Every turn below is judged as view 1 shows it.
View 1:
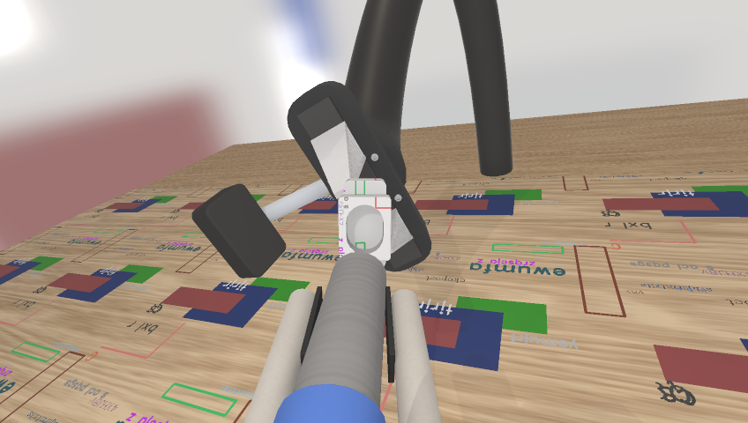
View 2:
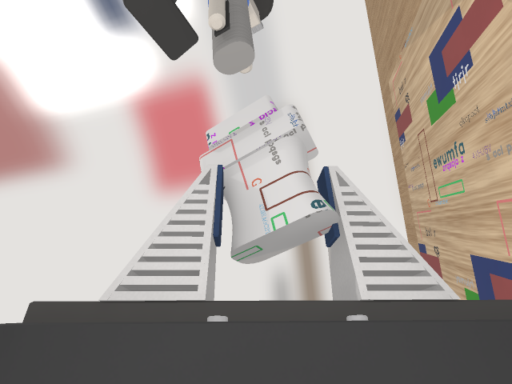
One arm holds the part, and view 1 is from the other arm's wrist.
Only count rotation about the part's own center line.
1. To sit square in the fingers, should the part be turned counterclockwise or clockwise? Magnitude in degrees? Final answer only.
30° counterclockwise

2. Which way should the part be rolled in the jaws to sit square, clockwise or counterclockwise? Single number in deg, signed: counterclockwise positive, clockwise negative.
30
